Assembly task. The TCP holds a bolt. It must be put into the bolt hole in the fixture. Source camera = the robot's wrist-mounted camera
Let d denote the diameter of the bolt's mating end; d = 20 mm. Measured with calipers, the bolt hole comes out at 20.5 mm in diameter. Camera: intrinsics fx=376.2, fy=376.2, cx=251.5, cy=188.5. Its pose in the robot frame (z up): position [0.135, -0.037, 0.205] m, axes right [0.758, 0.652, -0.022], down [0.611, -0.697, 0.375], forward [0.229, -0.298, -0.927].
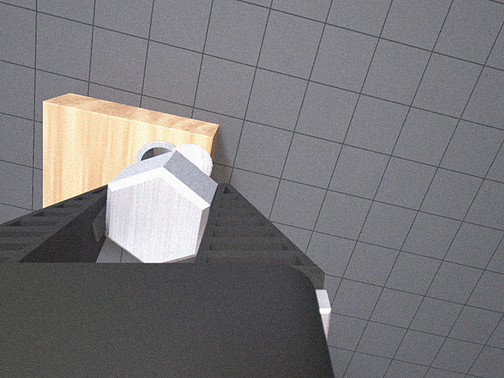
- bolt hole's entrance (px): (160, 167)
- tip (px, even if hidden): (190, 164)
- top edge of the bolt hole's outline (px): (158, 147)
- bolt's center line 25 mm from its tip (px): (177, 185)
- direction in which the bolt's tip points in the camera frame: [0.05, -0.39, 0.92]
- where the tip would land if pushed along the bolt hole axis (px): (197, 152)
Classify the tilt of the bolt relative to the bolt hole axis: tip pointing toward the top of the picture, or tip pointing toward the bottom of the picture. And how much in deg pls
1 degree up
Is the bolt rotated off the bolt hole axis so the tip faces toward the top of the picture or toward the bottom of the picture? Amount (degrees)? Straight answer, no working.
1 degree up
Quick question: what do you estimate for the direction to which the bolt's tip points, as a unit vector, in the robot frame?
[0.01, 0.03, -1.00]
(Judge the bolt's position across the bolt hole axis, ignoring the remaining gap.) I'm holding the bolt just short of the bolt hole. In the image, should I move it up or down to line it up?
down
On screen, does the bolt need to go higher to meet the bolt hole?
No
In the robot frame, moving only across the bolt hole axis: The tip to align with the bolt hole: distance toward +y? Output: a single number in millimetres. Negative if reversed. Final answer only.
-17.8
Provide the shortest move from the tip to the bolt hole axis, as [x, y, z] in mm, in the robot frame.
[-9.1, -17.8, 0.0]
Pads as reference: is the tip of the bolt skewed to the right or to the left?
right
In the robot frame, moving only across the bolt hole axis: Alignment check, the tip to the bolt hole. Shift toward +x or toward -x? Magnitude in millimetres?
9.1 mm -x
